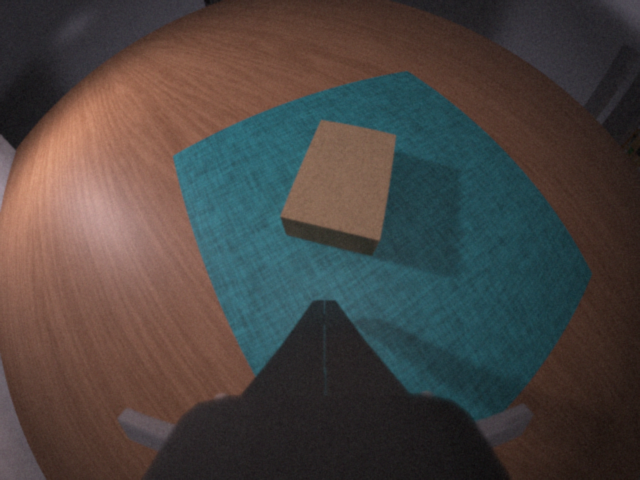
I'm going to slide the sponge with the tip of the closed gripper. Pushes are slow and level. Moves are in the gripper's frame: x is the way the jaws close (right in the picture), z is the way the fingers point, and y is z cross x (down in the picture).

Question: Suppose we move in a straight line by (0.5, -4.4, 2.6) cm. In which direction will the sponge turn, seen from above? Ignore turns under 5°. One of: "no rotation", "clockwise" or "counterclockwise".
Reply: no rotation
